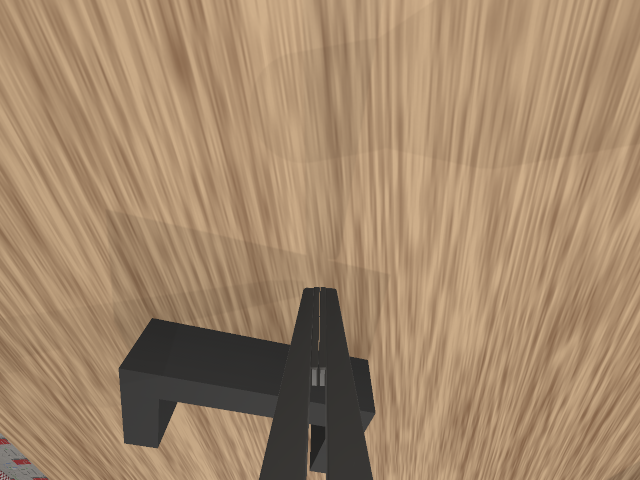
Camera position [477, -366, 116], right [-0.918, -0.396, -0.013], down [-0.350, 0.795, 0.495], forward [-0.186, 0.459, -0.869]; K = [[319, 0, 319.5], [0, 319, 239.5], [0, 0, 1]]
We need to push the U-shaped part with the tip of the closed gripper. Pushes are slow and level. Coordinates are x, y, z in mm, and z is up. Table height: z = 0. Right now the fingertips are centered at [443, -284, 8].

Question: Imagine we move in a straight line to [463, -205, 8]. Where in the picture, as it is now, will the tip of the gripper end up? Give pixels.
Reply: [228, 389]

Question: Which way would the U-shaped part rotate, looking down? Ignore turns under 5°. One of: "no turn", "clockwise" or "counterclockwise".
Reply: counterclockwise
